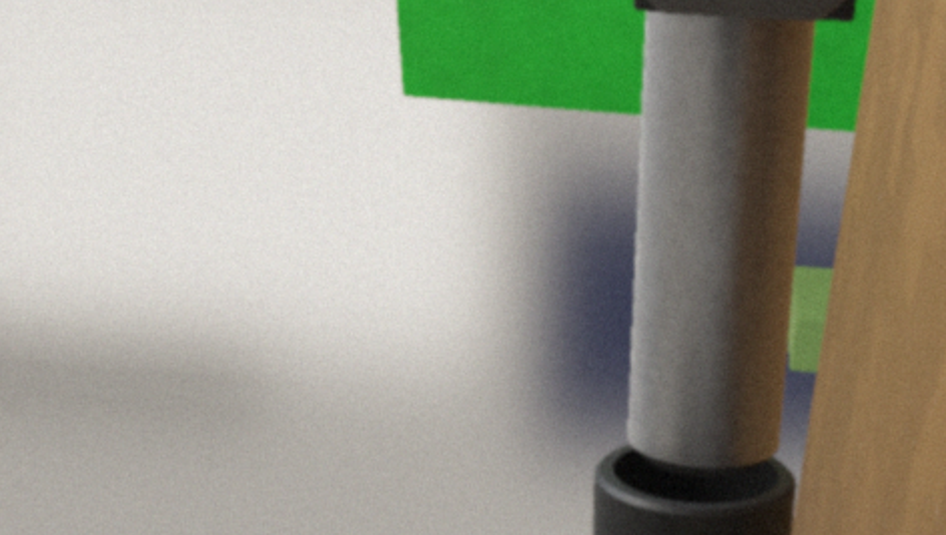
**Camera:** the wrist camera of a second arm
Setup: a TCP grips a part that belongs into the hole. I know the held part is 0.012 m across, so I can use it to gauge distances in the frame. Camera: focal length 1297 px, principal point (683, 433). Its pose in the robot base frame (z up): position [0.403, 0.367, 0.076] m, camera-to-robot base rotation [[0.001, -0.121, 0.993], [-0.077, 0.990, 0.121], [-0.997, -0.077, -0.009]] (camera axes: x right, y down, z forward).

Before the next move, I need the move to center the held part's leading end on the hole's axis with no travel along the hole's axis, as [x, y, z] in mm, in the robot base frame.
[-3.1, 0.7, 0.5]
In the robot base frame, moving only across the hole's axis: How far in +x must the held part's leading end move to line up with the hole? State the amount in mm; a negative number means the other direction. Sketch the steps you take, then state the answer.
Move right ≈ -0.5 mm, along [-0.02, -0.02, -1.00]
Move away from the camera ≈ -3.2 mm, along [0.97, -0.22, -0.02]
x: -0.5 × -0.02 + -3.2 × 0.97 = -3.1 mm
Answer: -3.1
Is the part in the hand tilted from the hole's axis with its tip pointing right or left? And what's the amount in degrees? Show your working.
Tip at (702, 454)
30 mm back along its center line: (727, 65)
If it were straight, that would be at (727, 65)
The difference has a component of 0.0 px right
At about 13.91 px/mm, that's 0.0 / 13.91 = 0.0 mm
Its rear end leans asin(0.0 / 30) = 0° that way
Answer: 0°
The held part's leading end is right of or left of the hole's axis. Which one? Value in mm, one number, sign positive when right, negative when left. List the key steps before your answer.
Tip at (702, 454), hole at (695, 470)
Gap along the axis ≈ 0.1 mm
Pushed straight in, it lands at (702, 456)
Its miss has a component of 6.0 px right
Scale that way ≈ 12.72 px/mm
Offset = 6.0 / 12.72 = 0.5 mm
Answer: 0.5
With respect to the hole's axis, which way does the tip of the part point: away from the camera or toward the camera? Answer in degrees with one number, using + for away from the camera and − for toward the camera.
0
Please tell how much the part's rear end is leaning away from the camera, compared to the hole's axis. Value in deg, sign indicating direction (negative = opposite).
0
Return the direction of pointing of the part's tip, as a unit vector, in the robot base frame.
[0.22, 0.97, -0.02]
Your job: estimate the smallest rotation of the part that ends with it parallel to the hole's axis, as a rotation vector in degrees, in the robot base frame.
[0, 0, 0]
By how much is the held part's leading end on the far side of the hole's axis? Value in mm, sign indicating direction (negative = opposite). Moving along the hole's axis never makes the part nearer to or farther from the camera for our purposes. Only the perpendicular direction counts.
3.2
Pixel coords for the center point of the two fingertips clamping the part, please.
(751, 12)
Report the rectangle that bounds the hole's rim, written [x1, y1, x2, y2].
[612, 441, 778, 503]
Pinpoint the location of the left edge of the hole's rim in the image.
(612, 465)
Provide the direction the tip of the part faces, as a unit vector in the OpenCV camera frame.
[-0.05, 0.94, 0.34]
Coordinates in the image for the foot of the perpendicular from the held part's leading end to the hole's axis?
(695, 469)
